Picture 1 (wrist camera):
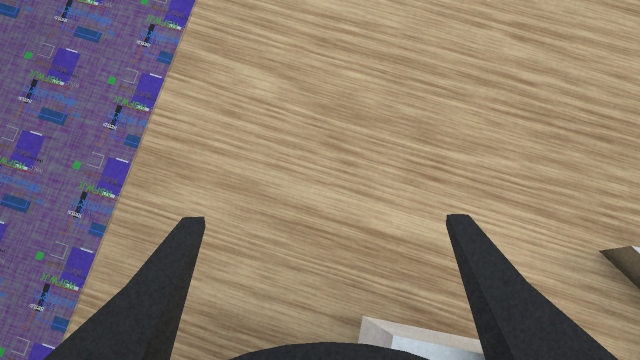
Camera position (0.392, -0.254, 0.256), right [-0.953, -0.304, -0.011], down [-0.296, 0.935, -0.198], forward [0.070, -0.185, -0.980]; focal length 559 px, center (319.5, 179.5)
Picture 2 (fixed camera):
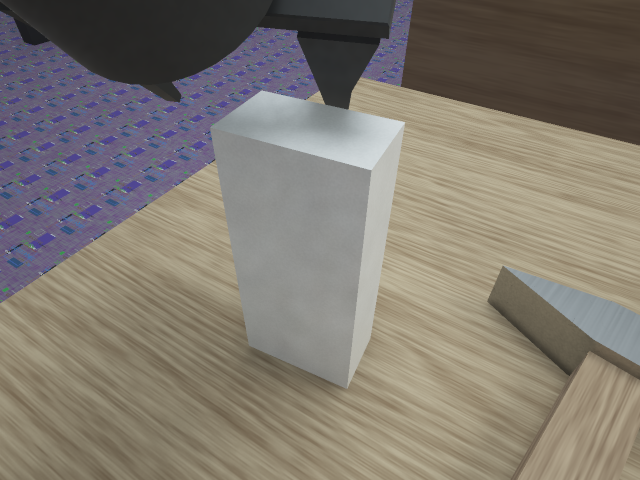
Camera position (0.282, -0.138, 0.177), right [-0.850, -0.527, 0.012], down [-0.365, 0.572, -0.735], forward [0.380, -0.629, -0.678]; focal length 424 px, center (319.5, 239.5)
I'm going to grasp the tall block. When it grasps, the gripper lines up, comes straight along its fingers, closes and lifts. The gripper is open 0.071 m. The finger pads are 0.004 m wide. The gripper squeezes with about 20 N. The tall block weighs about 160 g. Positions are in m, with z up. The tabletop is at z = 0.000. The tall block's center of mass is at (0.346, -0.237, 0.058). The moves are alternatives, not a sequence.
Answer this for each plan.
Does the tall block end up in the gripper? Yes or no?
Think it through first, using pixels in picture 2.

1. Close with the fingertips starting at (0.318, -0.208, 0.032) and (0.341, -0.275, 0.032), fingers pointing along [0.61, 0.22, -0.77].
Open fingertips: (332, 386) and (360, 254)
Their height above the table: 0.032 m
Way in: clear.
The fingers overlap it by 0.019 m from their tips.
Width at the pads: 0.030 m
Once gripped, the pads press on it about 5° from head-on.
Weight: about 160 g
Center of mass: (309, 258)
The pads can hold that.
Answer: Yes

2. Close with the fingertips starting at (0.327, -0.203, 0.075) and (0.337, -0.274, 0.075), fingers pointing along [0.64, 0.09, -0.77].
Open fingertips: (301, 310) and (375, 185)
Their height above the table: 0.075 m
Way in: clear.
The fingers overlap it by 0.021 m from their tips.
Width at the pads: 0.029 m
Once gripped, the pads press on it head-on.
Weight: about 160 g
Center of mass: (309, 258)
The pads can hold that.
Answer: Yes
